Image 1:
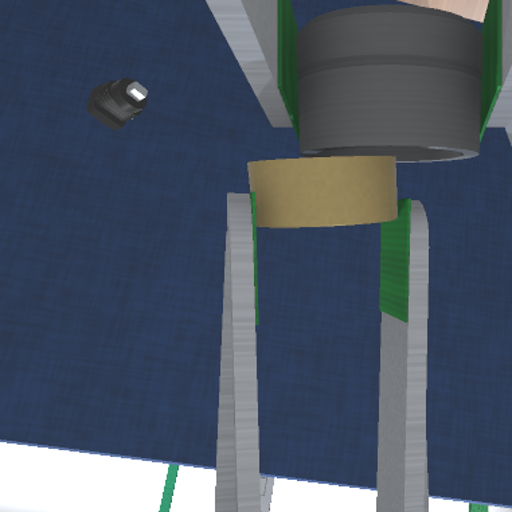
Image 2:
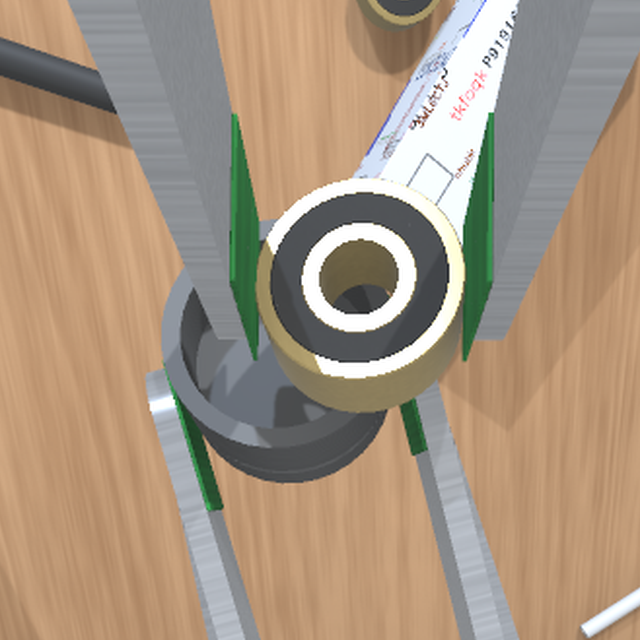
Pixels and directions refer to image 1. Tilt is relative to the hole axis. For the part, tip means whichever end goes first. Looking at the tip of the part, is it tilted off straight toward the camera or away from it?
Toward
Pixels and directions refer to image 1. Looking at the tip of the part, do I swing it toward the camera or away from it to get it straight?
Away
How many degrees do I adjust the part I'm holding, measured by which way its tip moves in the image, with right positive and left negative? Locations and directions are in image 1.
2°
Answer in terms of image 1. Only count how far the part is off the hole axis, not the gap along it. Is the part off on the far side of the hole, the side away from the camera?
No
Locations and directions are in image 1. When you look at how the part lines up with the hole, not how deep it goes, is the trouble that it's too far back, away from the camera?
No
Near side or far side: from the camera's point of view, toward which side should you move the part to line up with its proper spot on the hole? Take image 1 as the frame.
Far side
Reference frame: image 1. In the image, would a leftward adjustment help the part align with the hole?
No
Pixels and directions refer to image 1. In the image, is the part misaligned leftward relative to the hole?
Yes
